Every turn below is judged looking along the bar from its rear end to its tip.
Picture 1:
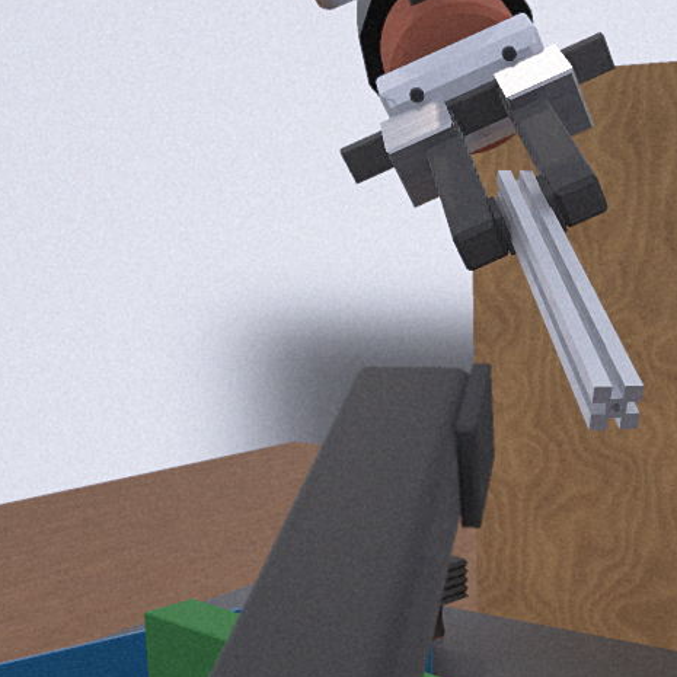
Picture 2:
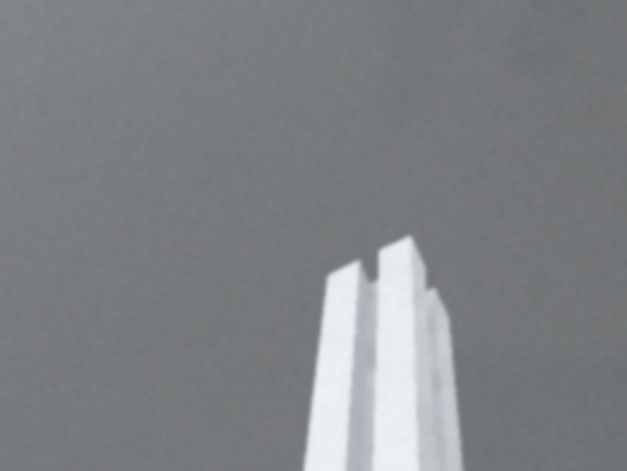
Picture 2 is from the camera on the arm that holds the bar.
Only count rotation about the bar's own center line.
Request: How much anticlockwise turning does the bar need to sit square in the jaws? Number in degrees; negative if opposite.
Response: -26
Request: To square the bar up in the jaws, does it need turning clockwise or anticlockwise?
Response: Clockwise
